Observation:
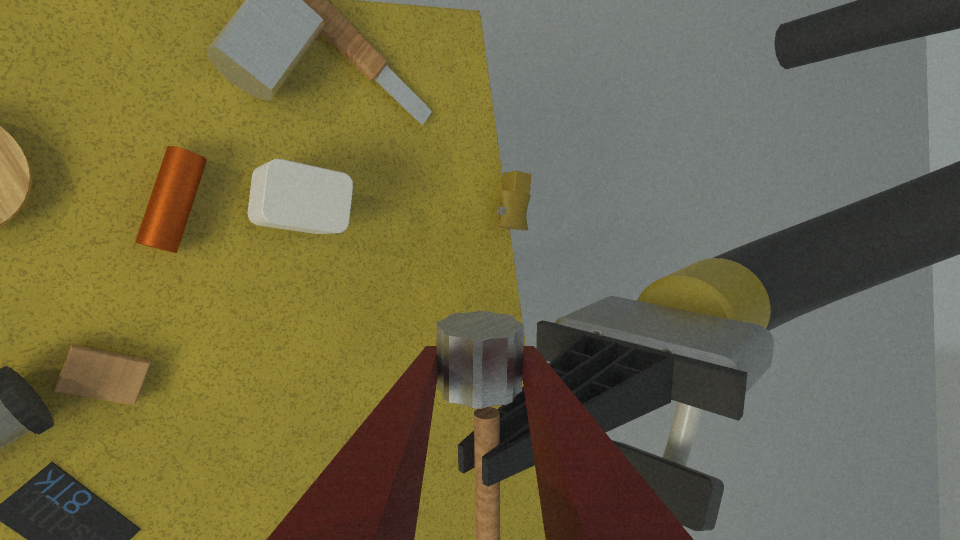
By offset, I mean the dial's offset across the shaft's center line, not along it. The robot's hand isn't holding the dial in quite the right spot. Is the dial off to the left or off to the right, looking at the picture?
It's off to the left.

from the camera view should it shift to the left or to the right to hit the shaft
to the right
